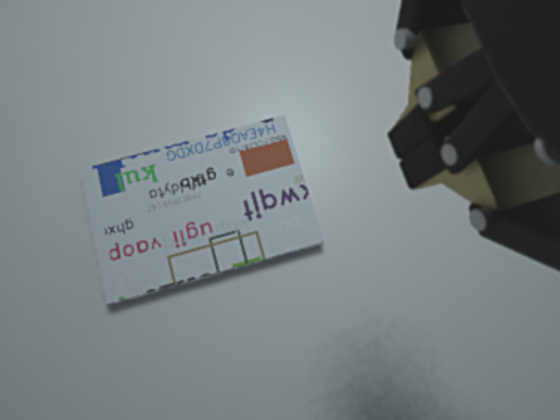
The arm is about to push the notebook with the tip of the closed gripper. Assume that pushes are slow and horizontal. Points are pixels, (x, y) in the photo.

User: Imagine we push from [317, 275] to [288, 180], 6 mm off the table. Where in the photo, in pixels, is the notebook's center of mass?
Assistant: [201, 206]

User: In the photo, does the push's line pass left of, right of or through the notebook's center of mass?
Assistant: Right of it

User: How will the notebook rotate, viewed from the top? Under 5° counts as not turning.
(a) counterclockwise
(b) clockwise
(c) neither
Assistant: a
